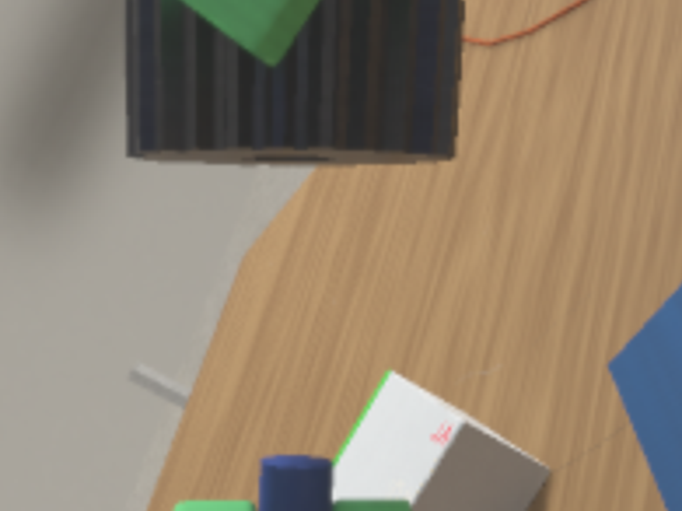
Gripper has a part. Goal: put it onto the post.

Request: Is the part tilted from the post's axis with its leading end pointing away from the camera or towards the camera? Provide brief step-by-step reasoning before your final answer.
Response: If it were straight, the part would be seen about 94° from end-on
It's seen about 93° from end-on
Its back end leans 94 - 93 = 1° towards the camera, so its leading end points away from the camera
Final answer: Away
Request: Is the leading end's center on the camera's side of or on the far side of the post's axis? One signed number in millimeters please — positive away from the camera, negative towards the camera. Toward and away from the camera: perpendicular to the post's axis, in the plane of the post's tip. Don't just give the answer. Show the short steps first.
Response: Leading end at [289, 158], post at [297, 461]
Gap along the axis ≈ 31.7 mm
Pushed straight on, it lands at [281, 443]
Its miss has a component of 17.3 px away from the camera
Scale that way ≈ 1.5 px/mm
Offset = 17.3 / 1.5 = 11.5 mm
Final answer: 11.5
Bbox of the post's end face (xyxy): [260, 455, 334, 468]
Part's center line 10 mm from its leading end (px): [291, 60]
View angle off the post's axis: 80°
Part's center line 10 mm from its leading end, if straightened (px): [292, 61]
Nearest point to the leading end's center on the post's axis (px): [307, 149]
